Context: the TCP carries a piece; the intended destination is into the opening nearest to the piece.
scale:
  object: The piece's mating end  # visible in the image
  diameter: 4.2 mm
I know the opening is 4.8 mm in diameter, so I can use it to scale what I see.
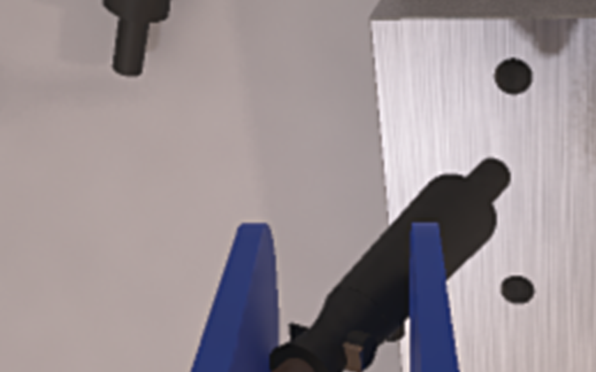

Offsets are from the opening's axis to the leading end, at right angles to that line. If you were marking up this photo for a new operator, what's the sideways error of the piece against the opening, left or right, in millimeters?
Right, 1.3 mm
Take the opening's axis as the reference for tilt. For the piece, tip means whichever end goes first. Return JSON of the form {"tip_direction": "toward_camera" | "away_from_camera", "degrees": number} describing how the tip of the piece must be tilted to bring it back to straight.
{"tip_direction": "away_from_camera", "degrees": 5}
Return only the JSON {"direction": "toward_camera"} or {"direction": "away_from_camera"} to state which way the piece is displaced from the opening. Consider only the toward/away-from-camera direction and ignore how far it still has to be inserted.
{"direction": "away_from_camera"}
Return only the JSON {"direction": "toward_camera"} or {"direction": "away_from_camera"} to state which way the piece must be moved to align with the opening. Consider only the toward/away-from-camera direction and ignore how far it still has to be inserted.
{"direction": "toward_camera"}
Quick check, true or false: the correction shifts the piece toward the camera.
True
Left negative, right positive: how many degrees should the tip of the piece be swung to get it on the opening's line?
-16°
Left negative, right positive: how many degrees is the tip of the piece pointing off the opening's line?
16°
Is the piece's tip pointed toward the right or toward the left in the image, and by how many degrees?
Toward the right, 16°
